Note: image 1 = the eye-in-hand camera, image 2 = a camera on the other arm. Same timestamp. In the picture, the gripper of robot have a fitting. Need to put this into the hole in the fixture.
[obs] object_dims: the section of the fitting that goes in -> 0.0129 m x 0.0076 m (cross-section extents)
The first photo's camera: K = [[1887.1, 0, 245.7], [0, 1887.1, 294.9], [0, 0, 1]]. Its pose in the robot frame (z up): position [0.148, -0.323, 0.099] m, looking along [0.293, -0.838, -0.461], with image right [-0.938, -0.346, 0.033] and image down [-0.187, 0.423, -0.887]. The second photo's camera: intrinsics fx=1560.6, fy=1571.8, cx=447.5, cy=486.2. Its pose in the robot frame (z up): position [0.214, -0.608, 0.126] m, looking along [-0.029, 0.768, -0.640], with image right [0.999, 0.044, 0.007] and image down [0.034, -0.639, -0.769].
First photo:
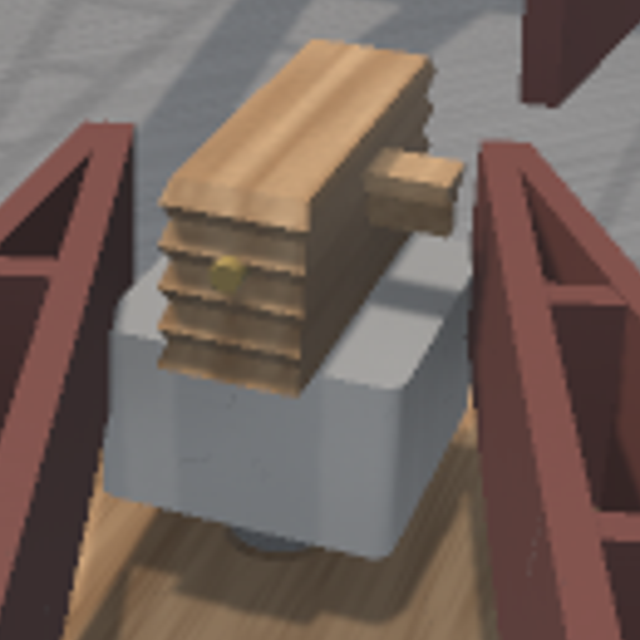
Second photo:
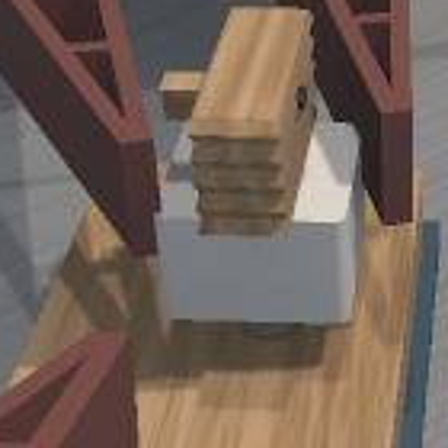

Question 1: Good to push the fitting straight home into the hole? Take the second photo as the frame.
Yes. It's lined up and straight, so slide it straight in.

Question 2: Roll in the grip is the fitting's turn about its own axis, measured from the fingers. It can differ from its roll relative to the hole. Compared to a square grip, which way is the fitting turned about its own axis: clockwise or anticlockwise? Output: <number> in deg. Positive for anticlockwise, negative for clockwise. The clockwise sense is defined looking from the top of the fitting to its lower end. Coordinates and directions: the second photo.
-18
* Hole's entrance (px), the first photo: [288, 512]
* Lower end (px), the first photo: [289, 507]
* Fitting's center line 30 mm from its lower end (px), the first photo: [308, 155]
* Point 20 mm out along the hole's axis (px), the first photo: [300, 285]
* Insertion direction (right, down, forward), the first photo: [-0.03, 0.89, 0.46]
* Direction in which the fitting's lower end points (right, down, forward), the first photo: [-0.04, 0.89, 0.46]
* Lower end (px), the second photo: [272, 307]
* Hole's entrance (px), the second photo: [273, 309]
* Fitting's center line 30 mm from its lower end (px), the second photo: [255, 87]
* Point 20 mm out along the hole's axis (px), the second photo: [262, 168]
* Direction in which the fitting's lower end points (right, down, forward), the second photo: [0.00, 0.77, 0.64]
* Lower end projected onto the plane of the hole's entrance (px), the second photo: [272, 309]
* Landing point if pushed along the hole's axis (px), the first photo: [288, 512]
